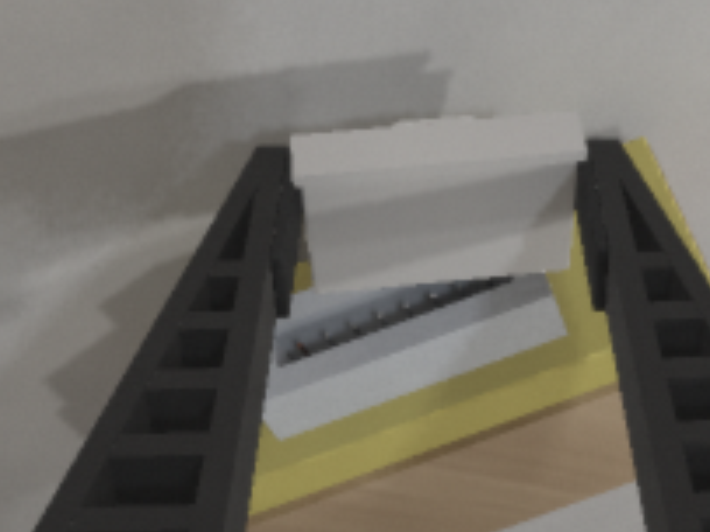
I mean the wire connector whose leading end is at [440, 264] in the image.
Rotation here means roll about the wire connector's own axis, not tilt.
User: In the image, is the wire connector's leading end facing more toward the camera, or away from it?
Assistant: away
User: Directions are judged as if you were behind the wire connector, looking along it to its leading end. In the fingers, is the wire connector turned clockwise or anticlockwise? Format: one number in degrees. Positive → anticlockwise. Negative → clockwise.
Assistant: 5
